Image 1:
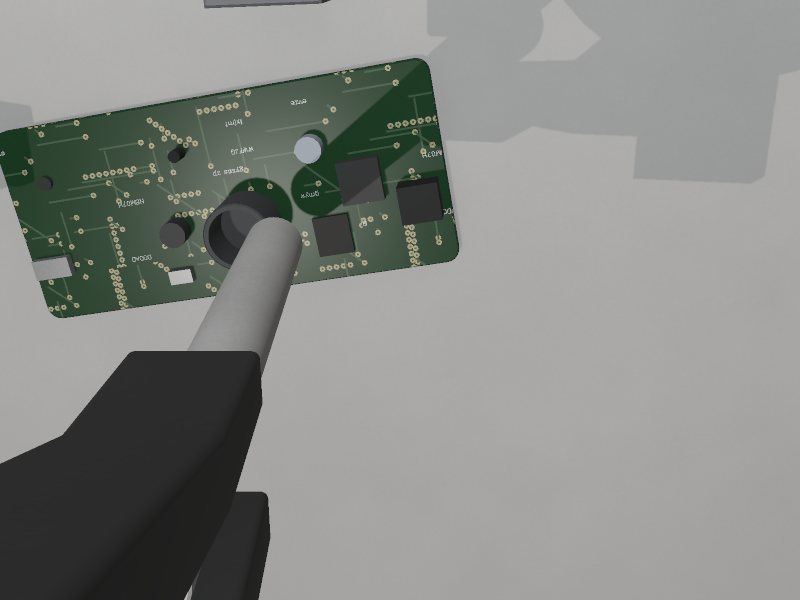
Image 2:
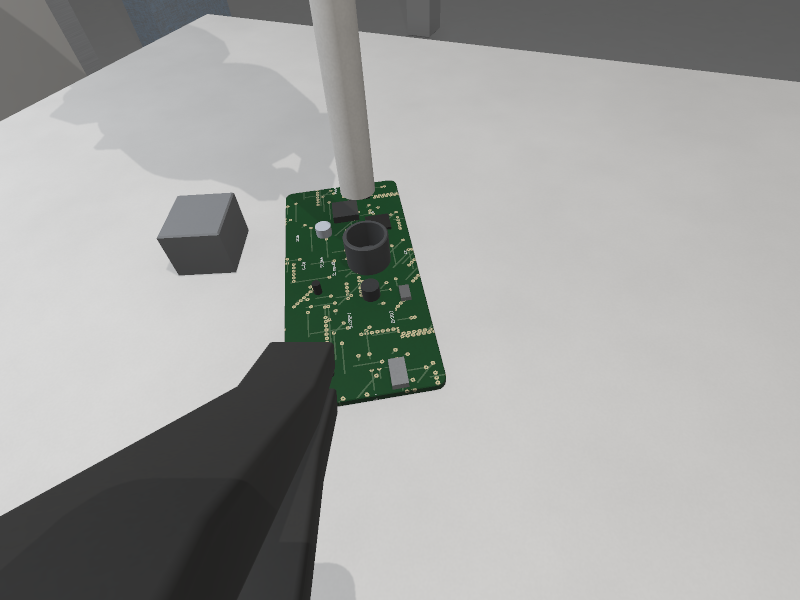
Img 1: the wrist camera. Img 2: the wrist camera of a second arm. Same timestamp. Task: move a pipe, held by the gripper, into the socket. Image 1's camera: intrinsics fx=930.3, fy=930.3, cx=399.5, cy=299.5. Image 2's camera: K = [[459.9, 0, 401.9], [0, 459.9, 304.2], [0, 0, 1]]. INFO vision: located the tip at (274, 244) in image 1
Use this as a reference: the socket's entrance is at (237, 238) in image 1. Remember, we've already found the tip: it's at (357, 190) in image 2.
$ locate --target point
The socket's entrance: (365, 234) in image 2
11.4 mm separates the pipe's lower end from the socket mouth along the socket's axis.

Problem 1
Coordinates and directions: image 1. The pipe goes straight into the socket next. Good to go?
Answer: Not yet. Tilt the pipe's back end 5° left, pivoting on its tip. Move the pipe 12 mm left and 2 mm down in the image. Then push it straight in.

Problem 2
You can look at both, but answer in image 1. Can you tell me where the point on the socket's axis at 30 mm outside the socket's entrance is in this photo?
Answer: (203, 279)

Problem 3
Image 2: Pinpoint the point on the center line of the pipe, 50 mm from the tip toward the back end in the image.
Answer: (338, 42)

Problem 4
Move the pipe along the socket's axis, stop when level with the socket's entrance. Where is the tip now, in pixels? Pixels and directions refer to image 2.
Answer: (361, 214)

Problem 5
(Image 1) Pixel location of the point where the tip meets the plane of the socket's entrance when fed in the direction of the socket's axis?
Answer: (284, 230)
